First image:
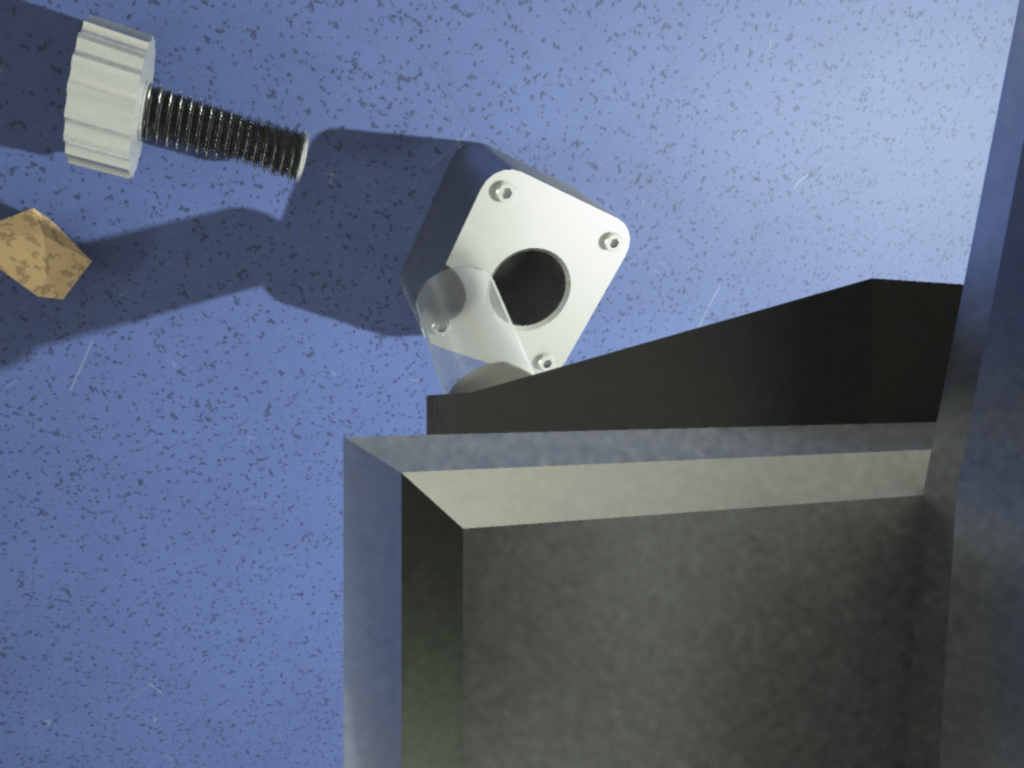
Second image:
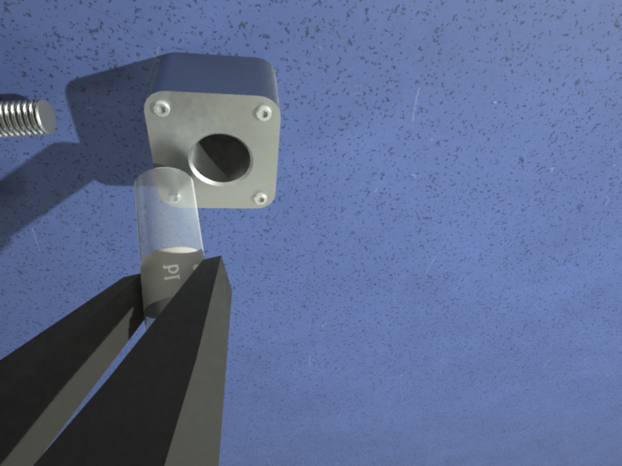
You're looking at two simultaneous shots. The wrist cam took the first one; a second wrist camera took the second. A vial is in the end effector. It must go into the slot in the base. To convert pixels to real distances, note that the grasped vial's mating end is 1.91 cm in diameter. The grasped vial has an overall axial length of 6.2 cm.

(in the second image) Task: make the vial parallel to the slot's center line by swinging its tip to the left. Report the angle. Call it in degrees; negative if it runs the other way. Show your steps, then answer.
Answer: Tip at (164,182)
30 mm back along its center line: (173,260)
If it were straight, that would be at (150,245)
The difference has a component of 23.6 px to the right
At about 3.5 px/mm, that's 23.6 / 3.5 = 6.7 mm
Its tail end leans asin(6.7 / 30) = 13° that way, so its tip points to the left
Answer: -13
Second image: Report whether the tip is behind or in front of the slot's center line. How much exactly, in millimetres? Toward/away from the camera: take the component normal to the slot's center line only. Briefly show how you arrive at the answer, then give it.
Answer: The second image: tip at (164,182), slot at (221,160)
The first image: tip at (455,295), slot at (529,290)
Let g be the gap along the axis, d the offset away from the second image's camera, and s the offset to the right in the second image
s ≈ -17.7 mm
In the second image it looks 9.2 mm out along the axis: 0.57 g + 0.81 d + 0.08 s = 9.2
In the first image it looks -13.8 mm across the axis (right is positive): -0.97 d + 0.25 s = -13.8
Solving: g = 4.9 mm, d = 9.7 mm
Answer: 9.7 mm behind
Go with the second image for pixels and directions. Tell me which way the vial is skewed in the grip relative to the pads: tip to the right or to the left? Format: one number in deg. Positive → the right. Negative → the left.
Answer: -5
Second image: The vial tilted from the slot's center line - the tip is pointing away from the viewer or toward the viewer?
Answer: toward
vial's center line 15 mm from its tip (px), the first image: (472,340)
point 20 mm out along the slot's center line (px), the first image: (557,324)
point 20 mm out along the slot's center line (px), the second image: (218,197)
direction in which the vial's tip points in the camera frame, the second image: [-0.25, -0.86, 0.44]
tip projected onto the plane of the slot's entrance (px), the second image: (165,174)
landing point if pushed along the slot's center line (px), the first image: (450,287)
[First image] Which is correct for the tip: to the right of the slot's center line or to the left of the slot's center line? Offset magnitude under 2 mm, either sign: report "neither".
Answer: left
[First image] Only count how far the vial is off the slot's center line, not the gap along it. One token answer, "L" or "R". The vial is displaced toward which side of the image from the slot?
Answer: L
